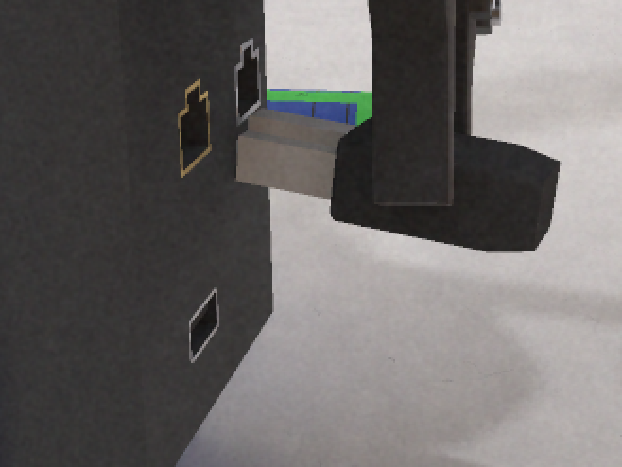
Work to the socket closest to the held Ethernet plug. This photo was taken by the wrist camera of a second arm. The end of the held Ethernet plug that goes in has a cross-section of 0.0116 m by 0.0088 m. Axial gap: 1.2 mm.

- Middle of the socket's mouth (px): [248, 86]
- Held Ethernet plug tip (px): [251, 148]
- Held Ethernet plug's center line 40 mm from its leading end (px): [521, 200]
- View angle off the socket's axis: 76°
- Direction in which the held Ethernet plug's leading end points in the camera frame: [-0.95, -0.20, 0.25]
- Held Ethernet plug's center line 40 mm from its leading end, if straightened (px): [529, 158]
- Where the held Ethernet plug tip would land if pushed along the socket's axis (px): [243, 147]
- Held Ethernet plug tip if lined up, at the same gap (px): [256, 86]
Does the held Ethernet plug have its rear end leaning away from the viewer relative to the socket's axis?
No
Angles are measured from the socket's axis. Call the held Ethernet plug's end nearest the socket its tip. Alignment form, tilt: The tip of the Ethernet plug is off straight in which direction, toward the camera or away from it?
The tip is off straight by 6° away from the camera.
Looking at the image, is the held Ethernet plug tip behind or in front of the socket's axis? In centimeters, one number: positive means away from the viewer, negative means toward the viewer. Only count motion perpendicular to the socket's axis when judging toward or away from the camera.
-0.19
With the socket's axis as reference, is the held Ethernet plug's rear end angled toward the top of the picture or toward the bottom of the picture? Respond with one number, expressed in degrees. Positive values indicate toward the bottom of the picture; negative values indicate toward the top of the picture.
8
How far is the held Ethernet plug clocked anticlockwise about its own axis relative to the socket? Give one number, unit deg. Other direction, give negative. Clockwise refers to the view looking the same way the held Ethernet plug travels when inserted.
0
